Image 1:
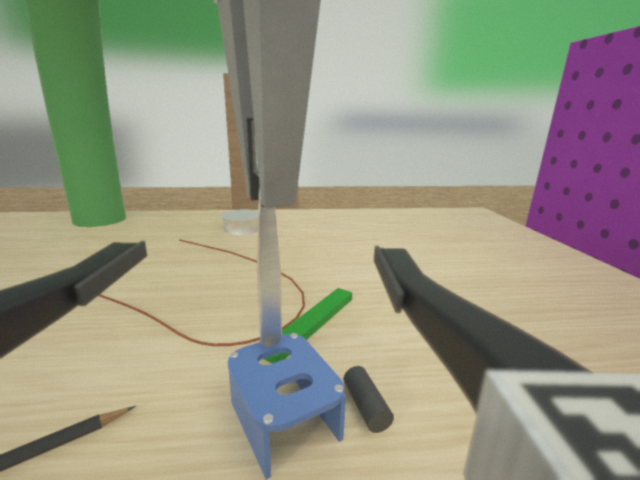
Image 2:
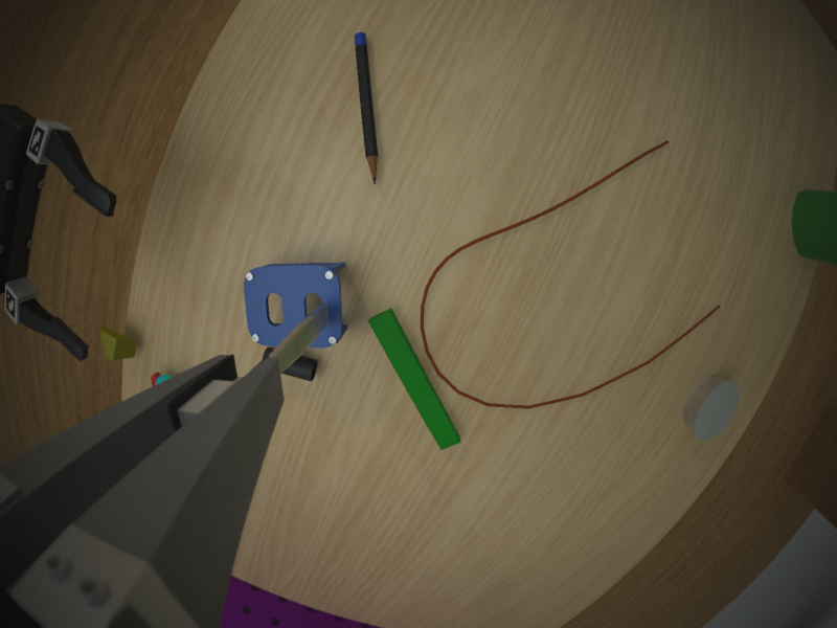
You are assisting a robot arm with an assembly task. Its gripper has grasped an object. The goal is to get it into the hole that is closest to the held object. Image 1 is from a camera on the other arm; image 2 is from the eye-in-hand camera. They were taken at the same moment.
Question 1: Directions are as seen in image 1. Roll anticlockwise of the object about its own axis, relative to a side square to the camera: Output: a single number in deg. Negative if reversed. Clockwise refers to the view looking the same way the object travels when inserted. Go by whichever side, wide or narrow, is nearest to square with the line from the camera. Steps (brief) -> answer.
Across its leading end, its midline runs from (264, 347) to (277, 343)
Square to the camera, that would run from (264, 345) to (278, 345)
So it's rolled about 22° anticlockwise
So: 22

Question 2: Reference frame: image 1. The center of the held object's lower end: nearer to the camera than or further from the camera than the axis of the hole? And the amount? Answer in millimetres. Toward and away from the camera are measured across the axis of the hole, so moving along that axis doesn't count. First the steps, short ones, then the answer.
Image 1: leading end at (271, 345), hole at (274, 355)
Image 2: leading end at (326, 313), hole at (313, 310)
Let g be the gap along the axis, d the offset away from image 1's camera, and s the offset to the right in image 1
s ≈ -1.9 mm
In image 1 it looks 6.1 mm out along the axis: 0.78 g + 0.62 d = 6.1
In image 2 it looks 6.2 mm across the axis (down is positive): 0.86 d + 0.5 s = 6.2
Solving: g = 1.2 mm, d = 8.3 mm
So: further, 8.3 mm

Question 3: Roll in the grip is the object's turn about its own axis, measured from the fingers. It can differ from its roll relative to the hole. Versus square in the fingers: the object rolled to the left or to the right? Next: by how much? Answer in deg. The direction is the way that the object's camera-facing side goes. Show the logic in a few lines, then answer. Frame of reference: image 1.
Across its leading end, its midline runs from (264, 347) to (277, 343)
Square in the fingers, that would run from (264, 347) to (277, 343)
So it's rolled about 0°
So: 0°
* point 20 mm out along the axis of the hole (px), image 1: (274, 326)
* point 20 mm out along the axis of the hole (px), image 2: (302, 319)
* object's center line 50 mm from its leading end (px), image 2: (298, 340)
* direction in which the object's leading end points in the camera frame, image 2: [0.01, -0.25, 0.97]
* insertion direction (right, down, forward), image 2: [0.01, -0.25, 0.97]
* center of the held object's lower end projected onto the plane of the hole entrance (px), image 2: (326, 312)
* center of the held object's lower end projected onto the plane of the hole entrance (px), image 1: (271, 347)
